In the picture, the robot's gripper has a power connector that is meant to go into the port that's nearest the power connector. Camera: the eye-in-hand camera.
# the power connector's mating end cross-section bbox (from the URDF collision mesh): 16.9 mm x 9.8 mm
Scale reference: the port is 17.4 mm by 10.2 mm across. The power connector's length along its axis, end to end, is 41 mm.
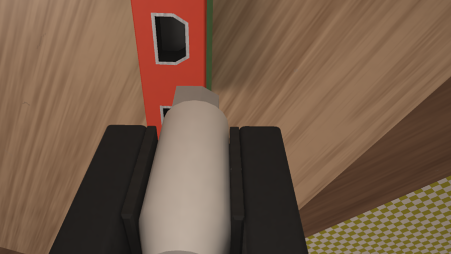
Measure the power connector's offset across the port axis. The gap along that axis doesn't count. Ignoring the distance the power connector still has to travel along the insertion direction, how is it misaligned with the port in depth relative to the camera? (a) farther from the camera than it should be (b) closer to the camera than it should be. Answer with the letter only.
b
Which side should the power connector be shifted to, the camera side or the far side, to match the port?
The far side, 4.0 mm.
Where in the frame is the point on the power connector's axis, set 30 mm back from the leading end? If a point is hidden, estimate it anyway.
(188, 217)
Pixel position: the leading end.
(198, 115)
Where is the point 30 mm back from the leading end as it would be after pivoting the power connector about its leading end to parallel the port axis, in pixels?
(186, 221)
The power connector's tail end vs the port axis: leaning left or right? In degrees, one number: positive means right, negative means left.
0
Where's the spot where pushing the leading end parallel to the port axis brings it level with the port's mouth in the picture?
(207, 38)
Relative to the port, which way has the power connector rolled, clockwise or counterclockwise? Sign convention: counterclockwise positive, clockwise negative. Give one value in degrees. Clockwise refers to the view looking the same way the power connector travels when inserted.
+1
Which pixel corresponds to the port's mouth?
(171, 40)
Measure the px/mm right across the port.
2.9
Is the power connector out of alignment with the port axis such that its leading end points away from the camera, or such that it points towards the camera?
Away
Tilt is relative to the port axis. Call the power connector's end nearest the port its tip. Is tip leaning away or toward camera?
away
